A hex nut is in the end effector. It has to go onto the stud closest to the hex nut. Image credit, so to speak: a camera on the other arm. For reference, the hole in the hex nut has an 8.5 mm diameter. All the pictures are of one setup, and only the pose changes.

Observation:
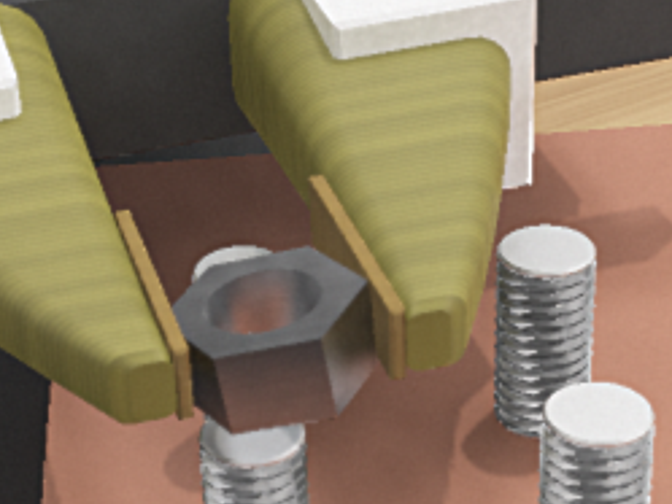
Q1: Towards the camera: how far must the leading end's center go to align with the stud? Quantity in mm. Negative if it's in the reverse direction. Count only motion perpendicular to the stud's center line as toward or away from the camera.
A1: 0.5
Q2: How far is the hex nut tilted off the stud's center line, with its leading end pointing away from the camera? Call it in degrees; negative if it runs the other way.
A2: -2
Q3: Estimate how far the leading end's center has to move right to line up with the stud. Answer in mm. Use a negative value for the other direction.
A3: -2.3
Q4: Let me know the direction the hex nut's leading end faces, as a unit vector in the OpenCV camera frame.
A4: [0.26, 0.84, 0.48]

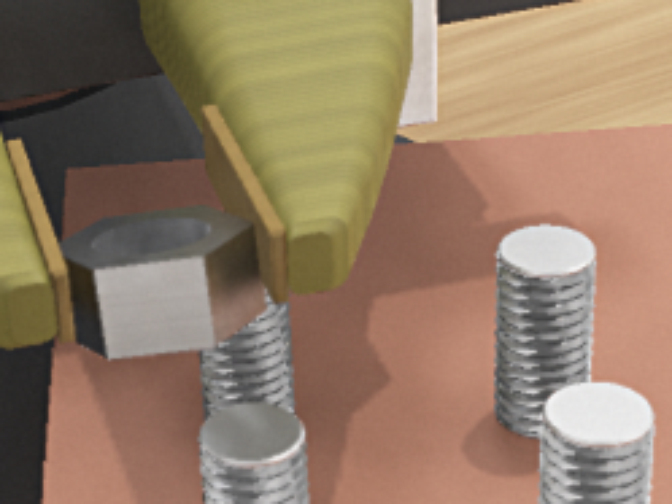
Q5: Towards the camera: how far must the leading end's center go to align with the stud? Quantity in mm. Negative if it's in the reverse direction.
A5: 1.0
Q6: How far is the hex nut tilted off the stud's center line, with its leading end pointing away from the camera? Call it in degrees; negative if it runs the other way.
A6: -14
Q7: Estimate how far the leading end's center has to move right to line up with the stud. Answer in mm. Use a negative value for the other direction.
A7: 5.7
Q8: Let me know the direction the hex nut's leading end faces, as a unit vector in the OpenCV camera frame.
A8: [0.16, 0.94, 0.31]

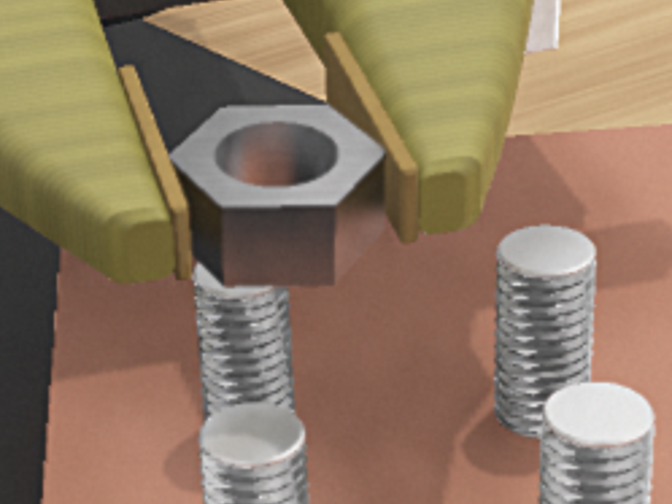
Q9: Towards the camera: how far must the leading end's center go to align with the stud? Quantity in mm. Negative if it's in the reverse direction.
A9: 2.4
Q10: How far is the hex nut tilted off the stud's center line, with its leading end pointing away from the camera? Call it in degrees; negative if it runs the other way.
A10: 4
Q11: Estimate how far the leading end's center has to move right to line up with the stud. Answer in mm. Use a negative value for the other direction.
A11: -2.6
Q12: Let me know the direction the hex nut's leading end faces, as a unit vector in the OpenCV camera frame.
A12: [0.08, 0.80, 0.59]
